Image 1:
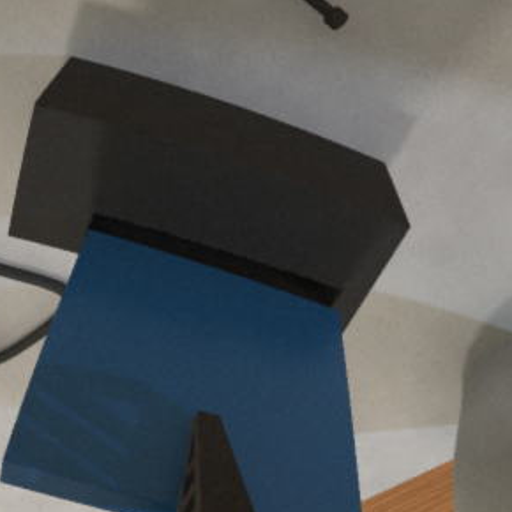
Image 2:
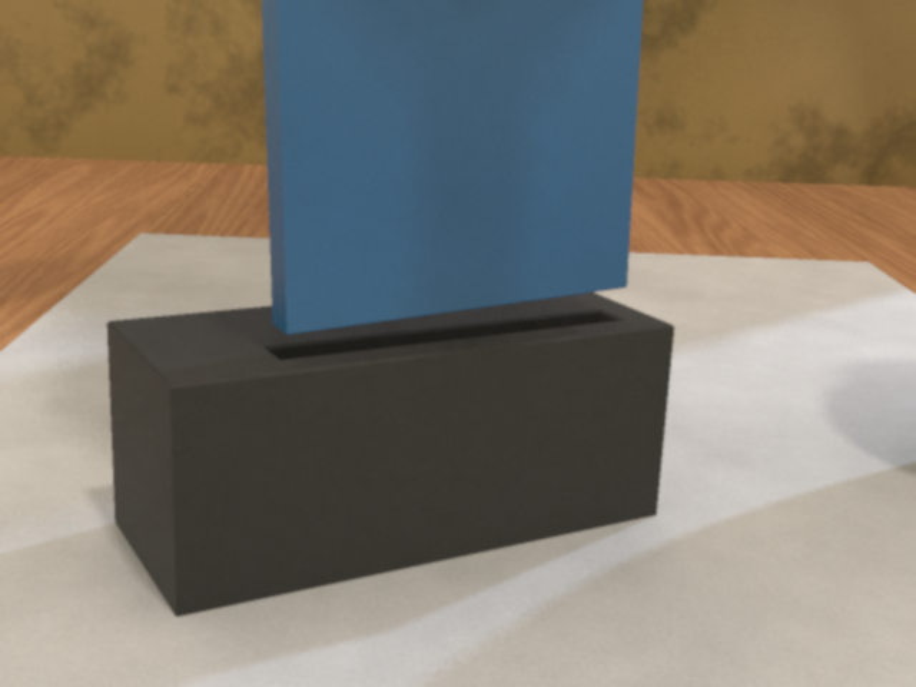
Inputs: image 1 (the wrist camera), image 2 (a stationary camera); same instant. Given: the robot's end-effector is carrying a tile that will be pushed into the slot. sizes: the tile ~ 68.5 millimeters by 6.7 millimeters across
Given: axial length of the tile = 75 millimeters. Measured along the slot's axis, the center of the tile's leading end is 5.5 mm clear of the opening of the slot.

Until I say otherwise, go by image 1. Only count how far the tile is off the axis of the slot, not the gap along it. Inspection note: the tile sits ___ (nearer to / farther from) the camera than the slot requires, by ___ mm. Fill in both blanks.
Farther from, 2 mm
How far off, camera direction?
2 mm too far from the camera.
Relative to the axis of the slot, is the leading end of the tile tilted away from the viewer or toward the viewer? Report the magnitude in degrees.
away, 1°
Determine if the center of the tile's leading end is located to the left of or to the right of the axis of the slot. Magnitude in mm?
left, 1 mm
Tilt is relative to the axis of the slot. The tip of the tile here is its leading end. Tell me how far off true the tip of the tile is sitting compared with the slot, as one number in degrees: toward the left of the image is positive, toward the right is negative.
-2°
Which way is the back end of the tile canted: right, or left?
It's canted left.
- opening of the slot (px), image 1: (216,261)
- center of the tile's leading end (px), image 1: (213,278)
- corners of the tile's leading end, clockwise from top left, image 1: (89,228), (339,310), (328,328), (83,249)
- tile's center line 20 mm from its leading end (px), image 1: (208,326)
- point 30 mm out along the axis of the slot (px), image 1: (213,334)
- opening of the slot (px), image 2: (454,332)
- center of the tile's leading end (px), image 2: (460,305)
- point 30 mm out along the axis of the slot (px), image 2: (461,167)
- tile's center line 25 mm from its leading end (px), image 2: (462,165)
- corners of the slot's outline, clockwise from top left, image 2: (266,346), (599,310), (621,319), (281,359)
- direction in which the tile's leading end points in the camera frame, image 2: [-0.01, 0.95, 0.30]
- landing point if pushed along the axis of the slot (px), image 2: (459,335)
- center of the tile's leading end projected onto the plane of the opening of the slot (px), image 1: (214,266)
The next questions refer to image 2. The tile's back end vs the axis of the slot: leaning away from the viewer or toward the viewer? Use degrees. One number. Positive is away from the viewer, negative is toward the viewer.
-1
